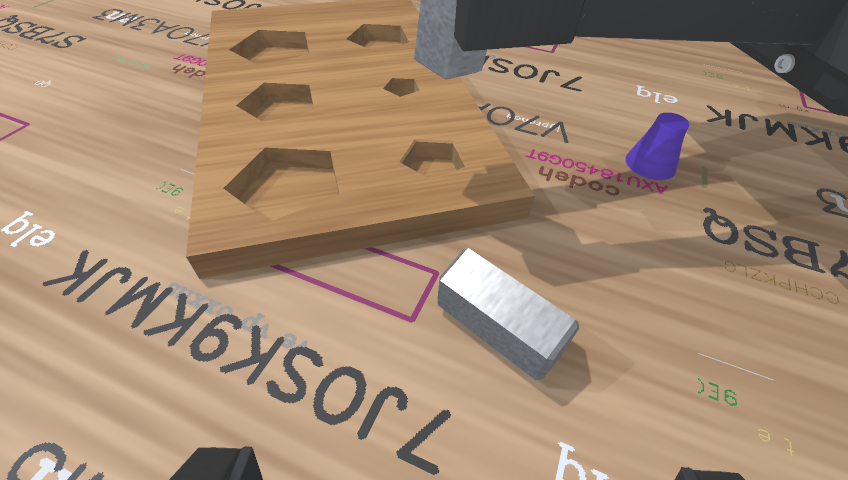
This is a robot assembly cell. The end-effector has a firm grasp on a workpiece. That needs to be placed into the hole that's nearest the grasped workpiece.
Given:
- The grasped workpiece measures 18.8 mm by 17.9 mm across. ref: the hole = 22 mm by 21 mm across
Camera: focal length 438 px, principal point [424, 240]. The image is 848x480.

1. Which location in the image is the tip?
[448, 62]
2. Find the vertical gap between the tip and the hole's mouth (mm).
37.3 mm
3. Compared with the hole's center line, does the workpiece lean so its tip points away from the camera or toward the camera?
away
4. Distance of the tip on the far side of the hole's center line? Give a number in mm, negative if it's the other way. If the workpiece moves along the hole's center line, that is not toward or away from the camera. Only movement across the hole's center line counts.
-5.5
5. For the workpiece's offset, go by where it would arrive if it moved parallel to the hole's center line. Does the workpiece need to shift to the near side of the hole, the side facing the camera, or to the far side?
far
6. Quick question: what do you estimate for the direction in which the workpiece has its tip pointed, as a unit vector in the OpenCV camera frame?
[-0.12, 0.59, 0.80]
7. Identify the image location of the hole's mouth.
[433, 157]
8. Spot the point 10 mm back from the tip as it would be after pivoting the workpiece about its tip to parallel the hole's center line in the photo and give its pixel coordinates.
[450, 25]
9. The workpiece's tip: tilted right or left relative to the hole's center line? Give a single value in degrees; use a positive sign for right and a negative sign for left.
-6
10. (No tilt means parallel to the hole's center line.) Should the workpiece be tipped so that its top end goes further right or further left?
left
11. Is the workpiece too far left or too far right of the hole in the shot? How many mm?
Right, 2.6 mm
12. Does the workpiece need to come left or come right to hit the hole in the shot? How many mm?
Left, 2.6 mm
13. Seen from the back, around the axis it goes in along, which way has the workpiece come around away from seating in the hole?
Clockwise
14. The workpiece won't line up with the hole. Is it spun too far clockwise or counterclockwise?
It's spun 3° too far clockwise.
